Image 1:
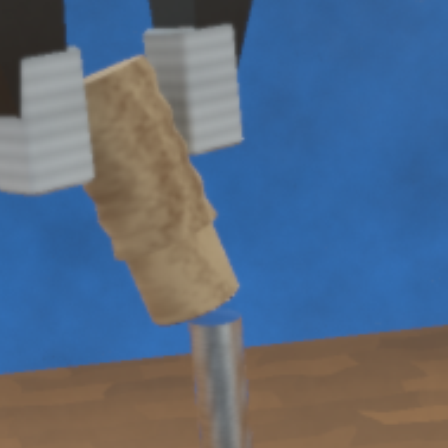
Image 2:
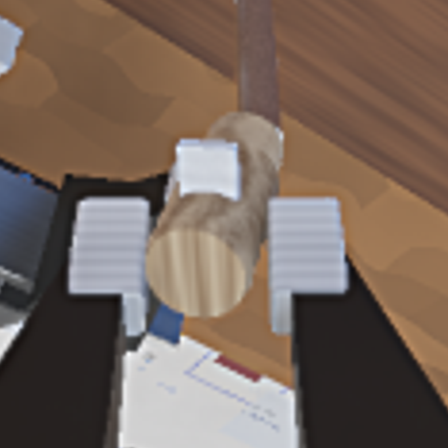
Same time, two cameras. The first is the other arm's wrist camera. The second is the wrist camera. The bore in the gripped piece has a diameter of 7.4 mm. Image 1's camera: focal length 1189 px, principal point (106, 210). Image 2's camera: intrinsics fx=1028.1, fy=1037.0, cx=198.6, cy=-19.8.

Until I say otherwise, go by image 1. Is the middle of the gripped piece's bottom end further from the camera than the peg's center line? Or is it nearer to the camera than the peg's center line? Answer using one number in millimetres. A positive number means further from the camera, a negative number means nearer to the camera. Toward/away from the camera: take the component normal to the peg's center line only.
-1.3
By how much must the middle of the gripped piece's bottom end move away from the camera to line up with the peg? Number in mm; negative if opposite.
1.3
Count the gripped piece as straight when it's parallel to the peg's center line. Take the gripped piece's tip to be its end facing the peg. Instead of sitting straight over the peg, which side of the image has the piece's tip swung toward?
Right
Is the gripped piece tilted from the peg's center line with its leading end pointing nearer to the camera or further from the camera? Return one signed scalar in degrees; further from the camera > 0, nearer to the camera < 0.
-0.5
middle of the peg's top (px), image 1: (214, 317)
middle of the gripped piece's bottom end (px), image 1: (196, 304)
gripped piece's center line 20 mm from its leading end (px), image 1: (135, 167)
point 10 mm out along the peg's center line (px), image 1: (207, 244)
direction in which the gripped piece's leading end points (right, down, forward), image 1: [0.41, 0.90, 0.16]
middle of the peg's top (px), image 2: (260, 138)
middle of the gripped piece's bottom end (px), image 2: (245, 146)
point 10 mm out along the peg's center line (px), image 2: (262, 183)
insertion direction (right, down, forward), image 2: [0.01, -0.55, 0.83]
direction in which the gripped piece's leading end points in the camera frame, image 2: [0.24, -0.35, 0.91]
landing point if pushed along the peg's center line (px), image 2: (244, 136)
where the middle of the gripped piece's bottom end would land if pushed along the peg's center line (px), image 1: (198, 321)
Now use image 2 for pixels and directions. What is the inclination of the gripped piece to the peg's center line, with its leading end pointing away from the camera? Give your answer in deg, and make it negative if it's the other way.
13.0
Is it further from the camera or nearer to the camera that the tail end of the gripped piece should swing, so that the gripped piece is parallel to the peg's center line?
further
